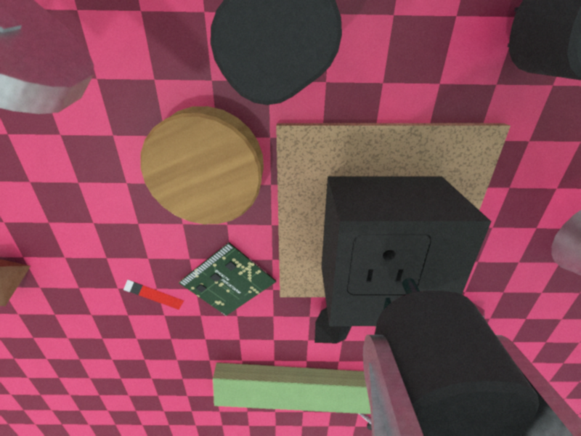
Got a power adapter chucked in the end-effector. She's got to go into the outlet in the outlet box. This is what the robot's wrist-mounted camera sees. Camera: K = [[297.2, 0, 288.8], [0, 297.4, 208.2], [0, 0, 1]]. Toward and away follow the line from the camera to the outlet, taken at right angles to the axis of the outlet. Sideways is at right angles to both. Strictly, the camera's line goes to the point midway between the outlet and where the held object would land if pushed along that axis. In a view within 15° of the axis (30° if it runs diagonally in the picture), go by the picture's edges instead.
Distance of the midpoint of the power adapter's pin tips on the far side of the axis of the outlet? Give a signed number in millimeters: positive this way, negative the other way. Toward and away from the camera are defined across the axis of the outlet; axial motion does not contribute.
2.9
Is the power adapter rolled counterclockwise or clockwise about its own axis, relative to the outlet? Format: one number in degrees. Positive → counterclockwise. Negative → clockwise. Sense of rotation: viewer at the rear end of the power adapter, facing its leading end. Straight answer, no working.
0
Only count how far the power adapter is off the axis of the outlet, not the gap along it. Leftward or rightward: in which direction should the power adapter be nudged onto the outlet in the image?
Leftward
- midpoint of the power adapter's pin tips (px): (404, 293)
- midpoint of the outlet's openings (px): (387, 266)
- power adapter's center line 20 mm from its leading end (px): (425, 338)
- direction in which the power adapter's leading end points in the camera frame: [0.00, -0.50, 0.87]
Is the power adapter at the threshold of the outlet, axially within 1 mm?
no
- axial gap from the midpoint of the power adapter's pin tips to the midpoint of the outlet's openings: 13.4 mm
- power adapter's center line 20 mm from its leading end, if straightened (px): (425, 338)
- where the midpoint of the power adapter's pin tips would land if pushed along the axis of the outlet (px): (394, 269)
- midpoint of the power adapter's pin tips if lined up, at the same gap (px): (397, 290)
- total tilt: 0 degrees
